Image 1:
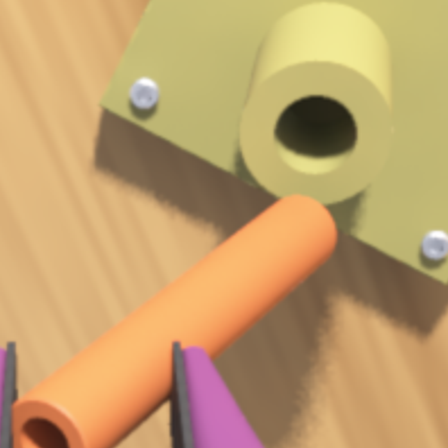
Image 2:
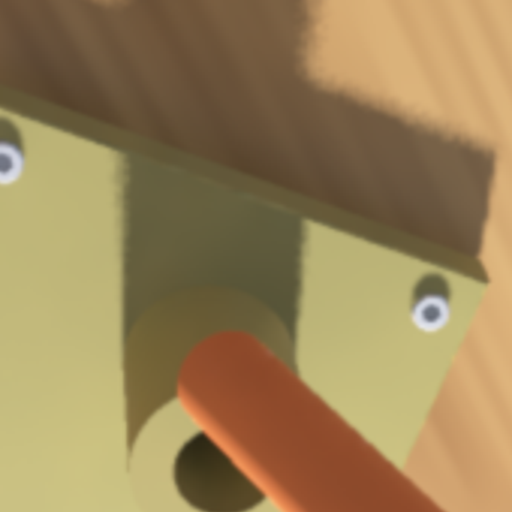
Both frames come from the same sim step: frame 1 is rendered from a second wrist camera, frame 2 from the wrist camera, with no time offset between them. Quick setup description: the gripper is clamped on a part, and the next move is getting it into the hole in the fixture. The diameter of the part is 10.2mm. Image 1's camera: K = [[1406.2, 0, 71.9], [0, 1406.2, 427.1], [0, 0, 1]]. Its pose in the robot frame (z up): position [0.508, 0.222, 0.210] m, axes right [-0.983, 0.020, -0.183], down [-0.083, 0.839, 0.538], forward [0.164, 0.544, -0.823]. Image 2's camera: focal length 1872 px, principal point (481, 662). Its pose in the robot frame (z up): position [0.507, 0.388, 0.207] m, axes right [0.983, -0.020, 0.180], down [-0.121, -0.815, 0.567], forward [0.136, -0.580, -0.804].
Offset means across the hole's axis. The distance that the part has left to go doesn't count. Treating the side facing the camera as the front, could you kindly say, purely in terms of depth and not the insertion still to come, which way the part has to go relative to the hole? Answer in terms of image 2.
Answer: Toward the back
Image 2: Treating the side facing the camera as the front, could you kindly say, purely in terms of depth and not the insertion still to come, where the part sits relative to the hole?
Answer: In front of it
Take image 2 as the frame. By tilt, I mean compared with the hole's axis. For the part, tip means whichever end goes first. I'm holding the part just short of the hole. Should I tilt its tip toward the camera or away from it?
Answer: Away from the camera.
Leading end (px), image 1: (300, 232)
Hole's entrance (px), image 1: (315, 134)
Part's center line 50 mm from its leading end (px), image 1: (112, 387)
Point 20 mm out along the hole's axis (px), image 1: (308, 196)
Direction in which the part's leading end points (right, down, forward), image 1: [0.52, -0.44, 0.73]
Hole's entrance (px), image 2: (225, 471)
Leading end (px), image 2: (224, 378)
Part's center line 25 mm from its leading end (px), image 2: (342, 493)
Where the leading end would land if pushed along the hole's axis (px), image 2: (222, 363)
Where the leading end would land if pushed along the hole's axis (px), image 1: (301, 222)
